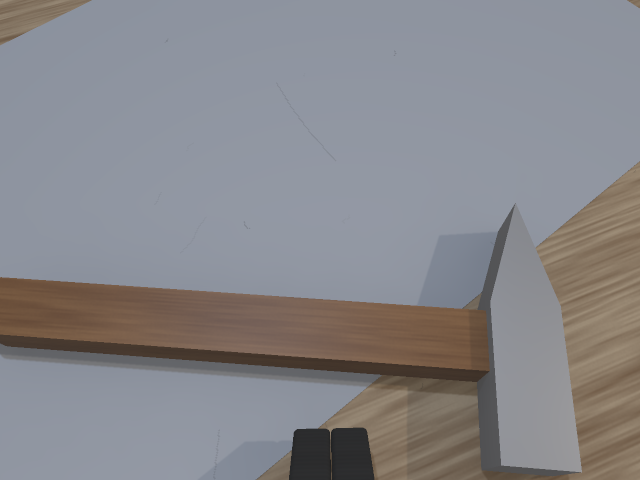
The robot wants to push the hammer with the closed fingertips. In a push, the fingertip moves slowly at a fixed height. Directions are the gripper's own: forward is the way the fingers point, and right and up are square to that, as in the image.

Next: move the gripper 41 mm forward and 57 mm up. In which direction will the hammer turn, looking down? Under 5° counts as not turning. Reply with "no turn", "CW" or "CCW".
CW
